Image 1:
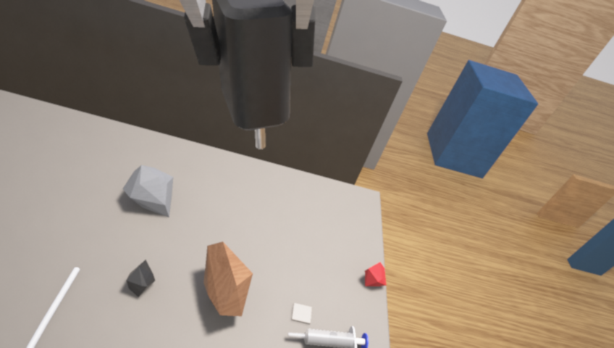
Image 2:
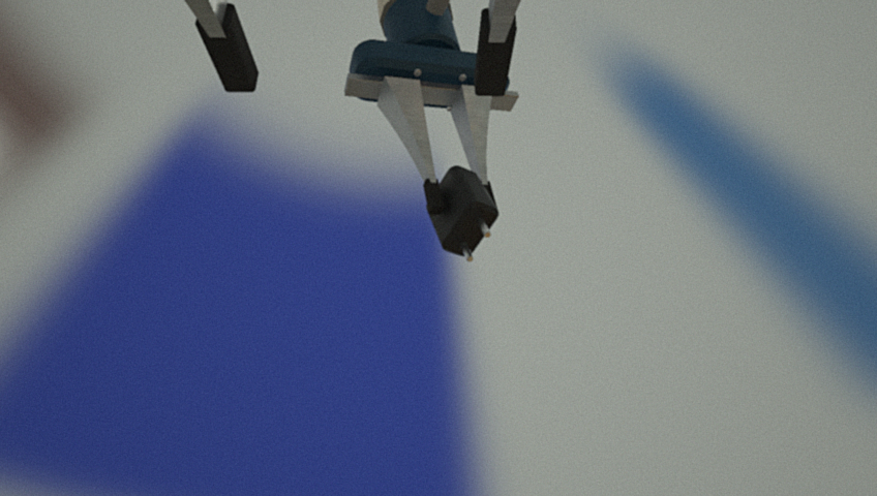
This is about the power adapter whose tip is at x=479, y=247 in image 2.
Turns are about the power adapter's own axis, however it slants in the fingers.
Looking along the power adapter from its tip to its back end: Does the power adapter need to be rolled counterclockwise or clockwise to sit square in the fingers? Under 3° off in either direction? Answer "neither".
Counterclockwise
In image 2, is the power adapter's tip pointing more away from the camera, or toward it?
Toward
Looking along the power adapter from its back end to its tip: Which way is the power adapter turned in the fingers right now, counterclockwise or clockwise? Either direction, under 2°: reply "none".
Counterclockwise
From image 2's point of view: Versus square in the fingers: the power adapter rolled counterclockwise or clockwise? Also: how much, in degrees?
18.9° clockwise
